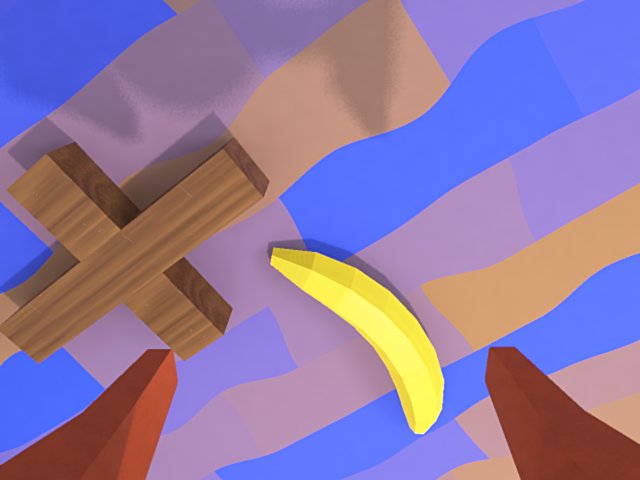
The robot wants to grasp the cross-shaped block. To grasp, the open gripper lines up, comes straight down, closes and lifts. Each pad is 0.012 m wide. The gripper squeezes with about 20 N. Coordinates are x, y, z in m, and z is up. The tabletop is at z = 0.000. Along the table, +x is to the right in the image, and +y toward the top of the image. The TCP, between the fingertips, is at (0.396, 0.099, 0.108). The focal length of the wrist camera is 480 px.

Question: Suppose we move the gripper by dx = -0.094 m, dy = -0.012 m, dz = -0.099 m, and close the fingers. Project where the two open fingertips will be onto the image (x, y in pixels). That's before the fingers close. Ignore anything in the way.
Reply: (44, 254) and (224, 252)

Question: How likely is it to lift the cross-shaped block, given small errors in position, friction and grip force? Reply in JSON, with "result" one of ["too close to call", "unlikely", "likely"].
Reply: {"result": "likely"}
